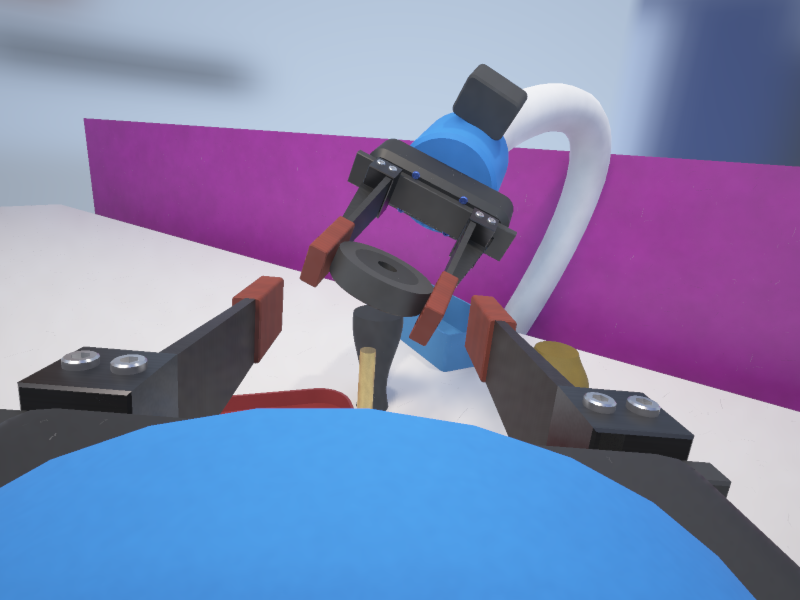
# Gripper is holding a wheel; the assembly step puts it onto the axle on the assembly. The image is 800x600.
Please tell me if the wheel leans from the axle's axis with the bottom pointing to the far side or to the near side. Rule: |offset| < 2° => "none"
Far side

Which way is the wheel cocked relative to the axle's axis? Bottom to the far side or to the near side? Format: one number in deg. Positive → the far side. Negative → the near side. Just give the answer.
4

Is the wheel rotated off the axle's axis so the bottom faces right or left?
Left

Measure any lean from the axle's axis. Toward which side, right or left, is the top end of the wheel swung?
right

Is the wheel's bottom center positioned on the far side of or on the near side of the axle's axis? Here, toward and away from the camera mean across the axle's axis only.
Near side

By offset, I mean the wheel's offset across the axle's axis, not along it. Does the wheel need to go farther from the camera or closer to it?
Farther from the camera, by 6.3 mm.
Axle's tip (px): [368, 350]
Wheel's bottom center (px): [375, 289]
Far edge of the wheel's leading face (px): [377, 274]
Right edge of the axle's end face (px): [376, 350]
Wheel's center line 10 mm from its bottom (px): [384, 272]
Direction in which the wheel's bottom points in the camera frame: [-0.44, 0.84, 0.32]
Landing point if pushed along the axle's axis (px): [371, 355]
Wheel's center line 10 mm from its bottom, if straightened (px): [377, 269]
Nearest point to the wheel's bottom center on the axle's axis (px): [372, 285]
